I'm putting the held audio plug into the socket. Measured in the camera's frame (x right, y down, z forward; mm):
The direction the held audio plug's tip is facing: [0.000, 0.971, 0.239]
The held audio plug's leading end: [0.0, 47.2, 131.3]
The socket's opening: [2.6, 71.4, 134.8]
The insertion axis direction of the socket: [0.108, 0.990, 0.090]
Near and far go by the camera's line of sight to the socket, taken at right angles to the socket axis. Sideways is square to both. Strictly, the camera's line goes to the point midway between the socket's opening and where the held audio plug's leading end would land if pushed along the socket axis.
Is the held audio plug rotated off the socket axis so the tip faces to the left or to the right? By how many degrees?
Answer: left, 5.7°
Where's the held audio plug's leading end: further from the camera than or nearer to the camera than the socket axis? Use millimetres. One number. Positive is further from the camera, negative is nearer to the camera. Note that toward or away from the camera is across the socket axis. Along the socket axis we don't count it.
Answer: -1
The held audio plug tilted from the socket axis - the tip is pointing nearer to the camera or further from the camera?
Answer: further
